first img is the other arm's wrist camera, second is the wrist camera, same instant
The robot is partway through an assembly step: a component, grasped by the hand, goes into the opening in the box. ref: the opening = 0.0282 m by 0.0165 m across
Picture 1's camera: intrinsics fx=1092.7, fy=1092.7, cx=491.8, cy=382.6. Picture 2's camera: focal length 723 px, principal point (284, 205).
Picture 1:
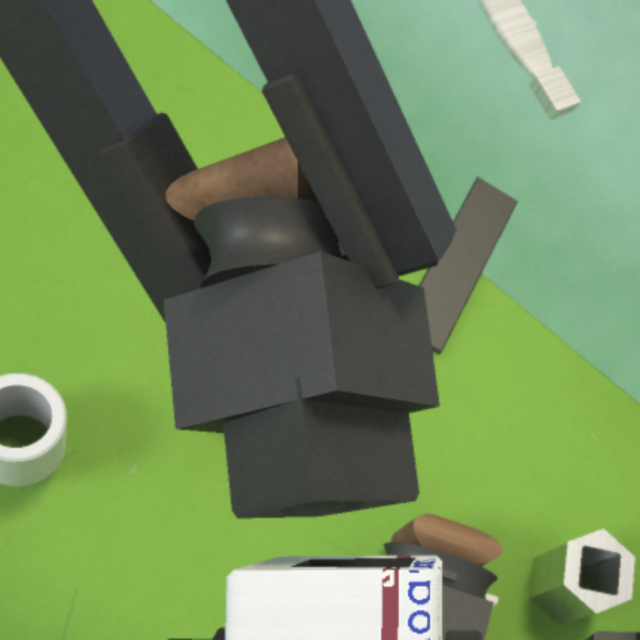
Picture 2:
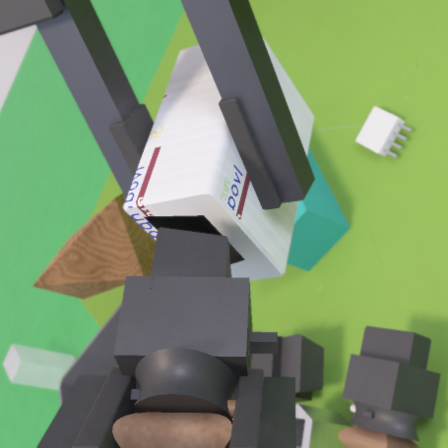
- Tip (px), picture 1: (323, 509)
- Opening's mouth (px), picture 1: (356, 562)
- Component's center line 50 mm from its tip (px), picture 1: (286, 182)
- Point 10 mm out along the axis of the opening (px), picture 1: (357, 494)
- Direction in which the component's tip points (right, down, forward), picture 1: [0.14, 0.97, -0.17]
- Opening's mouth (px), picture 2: (199, 242)
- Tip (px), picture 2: (198, 257)
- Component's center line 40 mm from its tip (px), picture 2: (183, 414)
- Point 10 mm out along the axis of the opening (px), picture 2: (190, 275)
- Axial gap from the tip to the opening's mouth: 7.8 mm
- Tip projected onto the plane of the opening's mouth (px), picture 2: (205, 231)
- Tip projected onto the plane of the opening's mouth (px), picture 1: (323, 564)
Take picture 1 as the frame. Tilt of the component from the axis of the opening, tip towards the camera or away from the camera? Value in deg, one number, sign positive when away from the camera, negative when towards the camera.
-5
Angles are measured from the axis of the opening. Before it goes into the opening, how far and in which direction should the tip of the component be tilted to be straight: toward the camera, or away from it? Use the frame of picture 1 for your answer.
5° away from the camera
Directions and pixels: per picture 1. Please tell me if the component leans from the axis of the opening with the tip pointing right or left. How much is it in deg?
Right, 7°
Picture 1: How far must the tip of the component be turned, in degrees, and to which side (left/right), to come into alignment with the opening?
7 degrees, left
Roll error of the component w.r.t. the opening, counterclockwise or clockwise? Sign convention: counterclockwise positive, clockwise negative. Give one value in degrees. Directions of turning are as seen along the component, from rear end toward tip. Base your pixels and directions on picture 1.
-28
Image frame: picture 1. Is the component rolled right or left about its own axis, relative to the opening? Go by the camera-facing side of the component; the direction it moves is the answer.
Left
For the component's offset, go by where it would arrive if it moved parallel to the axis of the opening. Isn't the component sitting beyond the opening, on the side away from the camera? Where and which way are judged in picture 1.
No
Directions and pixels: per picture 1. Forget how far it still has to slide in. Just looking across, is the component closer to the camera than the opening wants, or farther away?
closer
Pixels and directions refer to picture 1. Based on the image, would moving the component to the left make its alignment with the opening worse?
Yes
